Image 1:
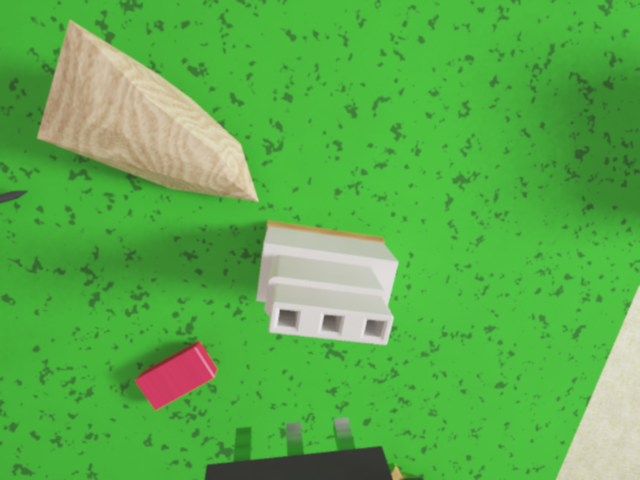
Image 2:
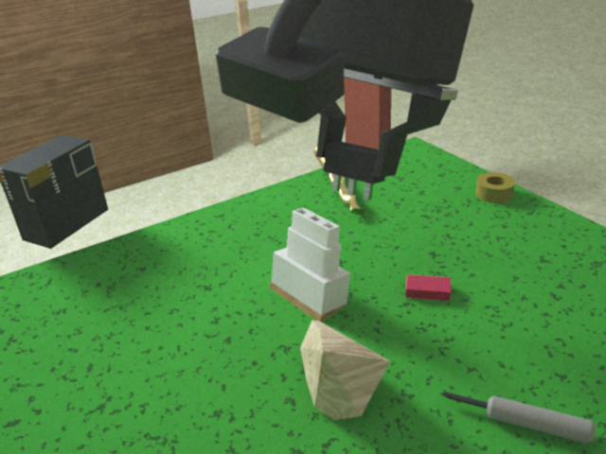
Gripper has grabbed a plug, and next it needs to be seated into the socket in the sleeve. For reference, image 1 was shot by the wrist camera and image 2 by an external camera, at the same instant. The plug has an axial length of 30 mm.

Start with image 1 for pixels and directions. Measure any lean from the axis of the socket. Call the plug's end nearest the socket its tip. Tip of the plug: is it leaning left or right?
Left.

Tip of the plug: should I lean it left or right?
Right.

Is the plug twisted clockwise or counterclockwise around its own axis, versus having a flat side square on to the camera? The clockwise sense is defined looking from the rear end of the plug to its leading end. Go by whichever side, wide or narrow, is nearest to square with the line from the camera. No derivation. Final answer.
clockwise

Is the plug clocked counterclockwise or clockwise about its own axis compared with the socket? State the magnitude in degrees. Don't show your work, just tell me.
counterclockwise, 8°

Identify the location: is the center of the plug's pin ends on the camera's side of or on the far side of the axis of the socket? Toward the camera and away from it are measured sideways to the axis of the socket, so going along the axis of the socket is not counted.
far side

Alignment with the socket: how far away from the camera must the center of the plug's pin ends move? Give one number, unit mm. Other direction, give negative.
-19.9

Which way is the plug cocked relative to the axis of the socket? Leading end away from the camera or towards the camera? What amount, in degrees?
towards, 6°

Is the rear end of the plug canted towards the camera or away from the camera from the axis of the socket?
away
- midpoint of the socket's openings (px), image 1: (331, 324)
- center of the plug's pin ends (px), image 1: (293, 427)
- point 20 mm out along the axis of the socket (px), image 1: (340, 373)
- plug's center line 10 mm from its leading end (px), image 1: (296, 467)
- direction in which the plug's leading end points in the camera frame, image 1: [-0.14, -0.38, 0.91]
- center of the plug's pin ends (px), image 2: (351, 194)
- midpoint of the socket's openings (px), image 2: (315, 218)
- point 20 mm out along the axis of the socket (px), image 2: (318, 187)
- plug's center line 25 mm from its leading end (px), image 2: (355, 154)
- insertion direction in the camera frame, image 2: [-0.07, 0.90, 0.43]
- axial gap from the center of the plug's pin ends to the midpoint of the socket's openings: 13.5 mm
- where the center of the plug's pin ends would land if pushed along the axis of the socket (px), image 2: (349, 214)
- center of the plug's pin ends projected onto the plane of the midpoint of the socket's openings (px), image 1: (293, 389)
